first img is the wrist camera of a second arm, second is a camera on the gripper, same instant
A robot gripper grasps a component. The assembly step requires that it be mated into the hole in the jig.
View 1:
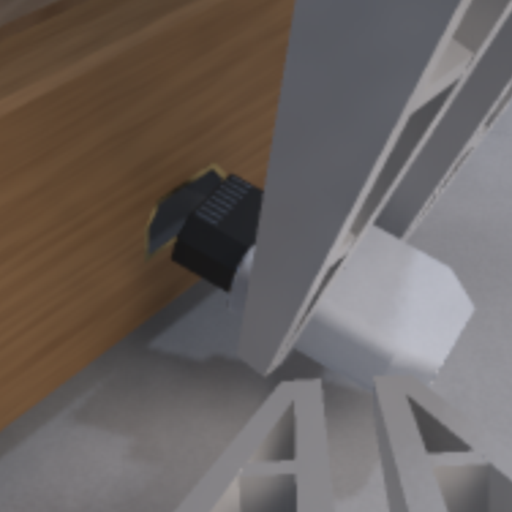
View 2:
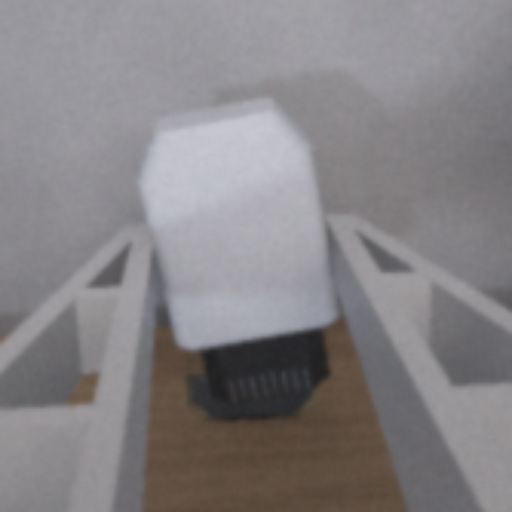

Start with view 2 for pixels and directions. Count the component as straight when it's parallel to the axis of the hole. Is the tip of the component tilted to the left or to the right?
The tip is tilted to the right.

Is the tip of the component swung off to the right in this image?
Yes.

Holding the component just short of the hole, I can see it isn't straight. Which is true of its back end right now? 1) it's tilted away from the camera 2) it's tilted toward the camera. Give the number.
1

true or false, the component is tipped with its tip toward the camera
true

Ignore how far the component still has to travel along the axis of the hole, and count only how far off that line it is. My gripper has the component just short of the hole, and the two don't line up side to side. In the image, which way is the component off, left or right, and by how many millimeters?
Right, 2.7 mm

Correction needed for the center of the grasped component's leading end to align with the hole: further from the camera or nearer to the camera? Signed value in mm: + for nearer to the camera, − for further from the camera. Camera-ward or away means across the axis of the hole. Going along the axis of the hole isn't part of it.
-2.8

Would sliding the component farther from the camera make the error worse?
No

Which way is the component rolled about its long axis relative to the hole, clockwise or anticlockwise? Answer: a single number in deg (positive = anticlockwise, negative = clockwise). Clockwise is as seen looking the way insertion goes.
0
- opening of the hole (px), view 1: [186, 207]
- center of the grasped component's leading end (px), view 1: [204, 210]
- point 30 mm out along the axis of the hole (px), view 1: [354, 283]
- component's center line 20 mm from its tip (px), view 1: [322, 278]
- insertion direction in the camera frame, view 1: [-0.83, -0.40, 0.40]
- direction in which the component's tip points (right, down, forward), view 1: [-0.86, -0.50, 0.12]
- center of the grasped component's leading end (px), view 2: [270, 384]
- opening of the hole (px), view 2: [252, 395]
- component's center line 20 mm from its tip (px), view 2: [244, 259]
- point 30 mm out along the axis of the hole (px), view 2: [249, 236]
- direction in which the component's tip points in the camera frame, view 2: [0.20, 0.92, 0.34]
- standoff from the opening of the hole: 5.4 mm
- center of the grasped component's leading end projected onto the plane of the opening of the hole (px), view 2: [270, 409]
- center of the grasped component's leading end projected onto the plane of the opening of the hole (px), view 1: [175, 197]

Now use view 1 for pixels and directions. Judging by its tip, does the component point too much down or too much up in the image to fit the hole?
up

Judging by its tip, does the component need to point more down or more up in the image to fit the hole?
down

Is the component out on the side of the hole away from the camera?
No

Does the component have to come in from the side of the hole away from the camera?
No

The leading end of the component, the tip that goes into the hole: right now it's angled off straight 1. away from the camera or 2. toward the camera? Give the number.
2

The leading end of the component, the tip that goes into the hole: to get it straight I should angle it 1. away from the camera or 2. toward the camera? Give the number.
1
